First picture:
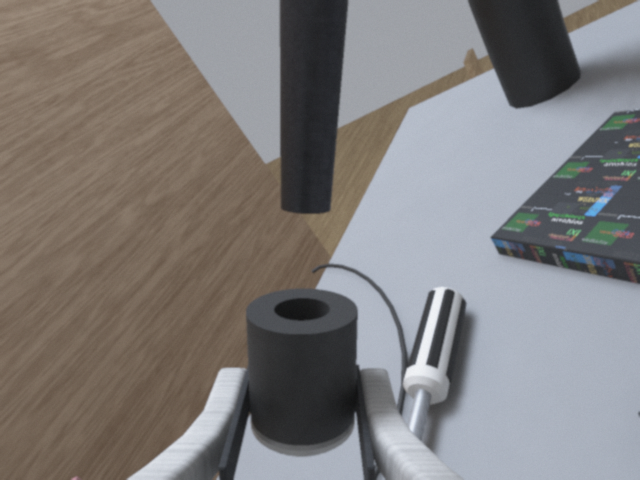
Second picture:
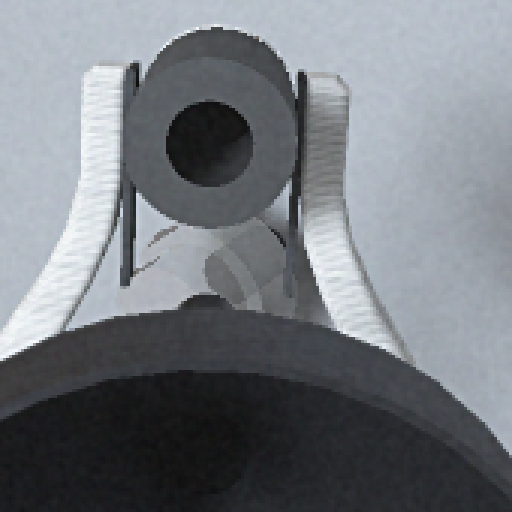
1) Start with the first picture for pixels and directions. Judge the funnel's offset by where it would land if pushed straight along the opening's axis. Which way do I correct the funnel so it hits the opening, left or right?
left
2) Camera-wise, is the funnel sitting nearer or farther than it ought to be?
nearer
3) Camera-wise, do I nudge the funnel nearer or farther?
farther
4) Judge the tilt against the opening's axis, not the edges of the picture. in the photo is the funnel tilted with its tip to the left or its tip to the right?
left
